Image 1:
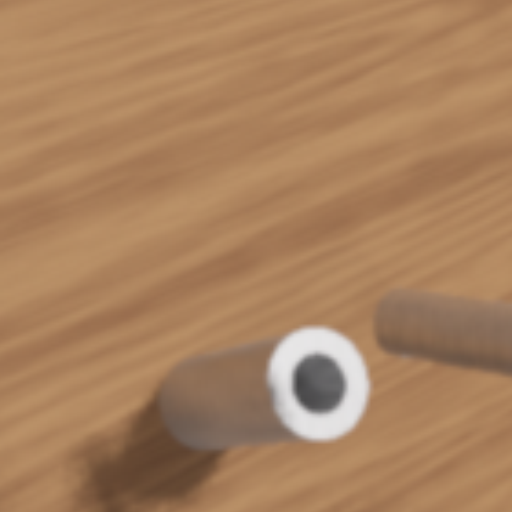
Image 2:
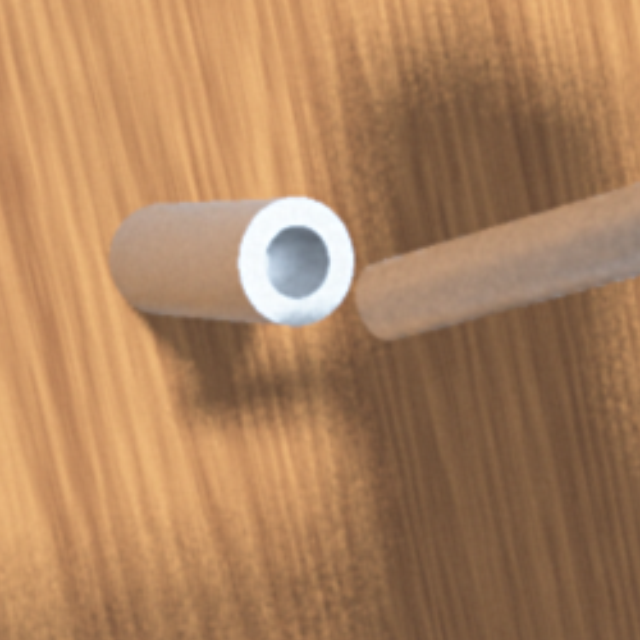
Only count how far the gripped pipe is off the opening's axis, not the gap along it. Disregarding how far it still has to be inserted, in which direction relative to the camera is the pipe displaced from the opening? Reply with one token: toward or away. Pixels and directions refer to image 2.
toward
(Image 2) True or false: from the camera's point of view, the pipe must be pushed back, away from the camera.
True
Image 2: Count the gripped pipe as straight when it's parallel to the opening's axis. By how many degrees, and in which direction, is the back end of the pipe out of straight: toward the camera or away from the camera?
15°, away from the camera
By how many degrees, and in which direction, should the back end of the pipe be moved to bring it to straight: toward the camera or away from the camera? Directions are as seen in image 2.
15°, toward the camera
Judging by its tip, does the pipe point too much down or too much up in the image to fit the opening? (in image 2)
down
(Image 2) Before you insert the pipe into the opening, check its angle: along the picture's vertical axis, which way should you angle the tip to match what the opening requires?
Up
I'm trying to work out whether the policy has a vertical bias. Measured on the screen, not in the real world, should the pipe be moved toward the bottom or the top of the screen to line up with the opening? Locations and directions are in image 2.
Top
